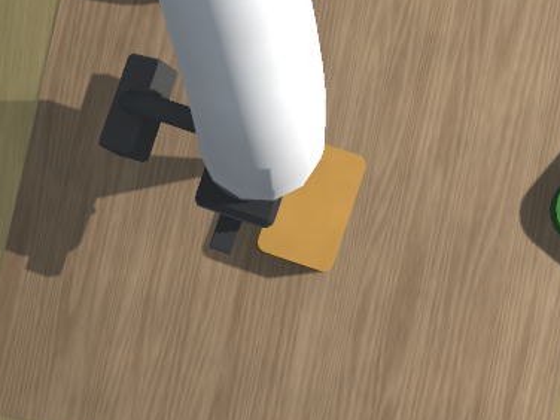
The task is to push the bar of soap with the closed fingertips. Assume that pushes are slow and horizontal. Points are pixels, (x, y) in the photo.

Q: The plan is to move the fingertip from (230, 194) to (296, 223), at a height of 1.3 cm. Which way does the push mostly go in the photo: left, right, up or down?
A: right

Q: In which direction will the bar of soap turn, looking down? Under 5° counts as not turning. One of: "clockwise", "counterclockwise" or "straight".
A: counterclockwise
